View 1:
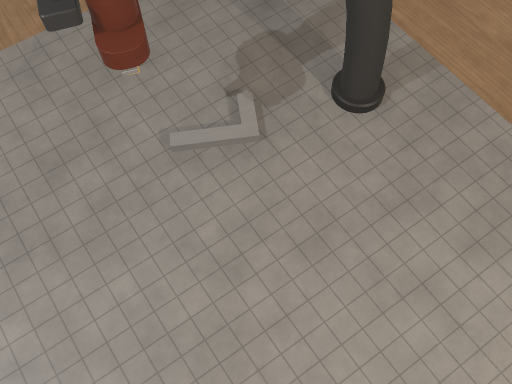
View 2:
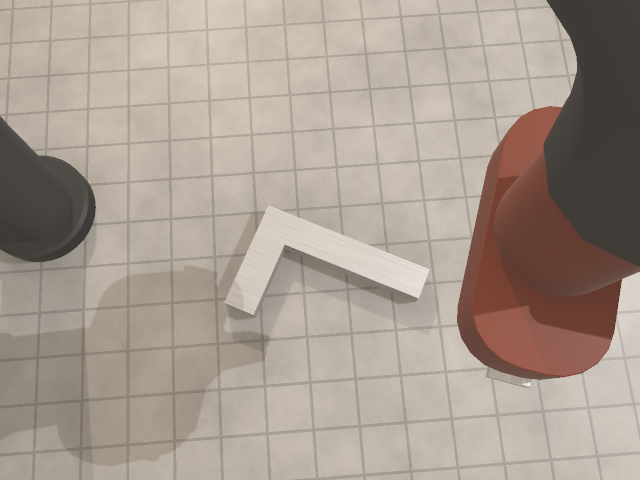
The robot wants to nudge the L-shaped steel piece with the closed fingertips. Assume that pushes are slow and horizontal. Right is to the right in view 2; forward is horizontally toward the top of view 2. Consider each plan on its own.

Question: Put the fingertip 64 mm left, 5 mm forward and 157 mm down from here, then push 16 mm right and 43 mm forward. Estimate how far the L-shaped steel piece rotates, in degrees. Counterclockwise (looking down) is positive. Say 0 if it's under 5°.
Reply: 20

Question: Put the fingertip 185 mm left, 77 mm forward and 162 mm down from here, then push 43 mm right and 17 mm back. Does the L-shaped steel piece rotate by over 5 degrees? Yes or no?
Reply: No

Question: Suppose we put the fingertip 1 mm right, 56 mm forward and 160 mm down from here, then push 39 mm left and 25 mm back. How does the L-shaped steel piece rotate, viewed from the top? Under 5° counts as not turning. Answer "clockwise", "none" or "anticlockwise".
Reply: clockwise

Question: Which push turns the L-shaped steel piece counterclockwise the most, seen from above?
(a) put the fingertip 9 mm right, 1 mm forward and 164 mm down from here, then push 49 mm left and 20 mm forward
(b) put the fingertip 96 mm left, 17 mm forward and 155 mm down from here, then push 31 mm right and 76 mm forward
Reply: (b)

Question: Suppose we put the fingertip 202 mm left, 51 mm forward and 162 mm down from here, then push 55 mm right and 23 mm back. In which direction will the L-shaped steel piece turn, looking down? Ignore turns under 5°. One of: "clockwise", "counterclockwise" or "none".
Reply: counterclockwise

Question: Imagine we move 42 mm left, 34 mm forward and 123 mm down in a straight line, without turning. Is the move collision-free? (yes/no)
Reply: yes

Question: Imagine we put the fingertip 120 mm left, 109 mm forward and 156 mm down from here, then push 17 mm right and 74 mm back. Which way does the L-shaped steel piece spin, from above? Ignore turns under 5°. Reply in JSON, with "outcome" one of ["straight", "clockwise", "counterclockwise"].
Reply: {"outcome": "counterclockwise"}

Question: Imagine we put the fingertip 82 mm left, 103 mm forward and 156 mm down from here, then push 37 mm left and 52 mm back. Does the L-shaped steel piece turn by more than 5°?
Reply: Yes

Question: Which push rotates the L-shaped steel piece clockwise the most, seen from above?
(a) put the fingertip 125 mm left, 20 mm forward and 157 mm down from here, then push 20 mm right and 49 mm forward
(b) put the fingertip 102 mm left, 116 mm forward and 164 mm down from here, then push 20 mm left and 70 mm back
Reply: (a)

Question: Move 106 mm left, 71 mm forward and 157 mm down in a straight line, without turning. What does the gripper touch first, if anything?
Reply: The L-shaped steel piece
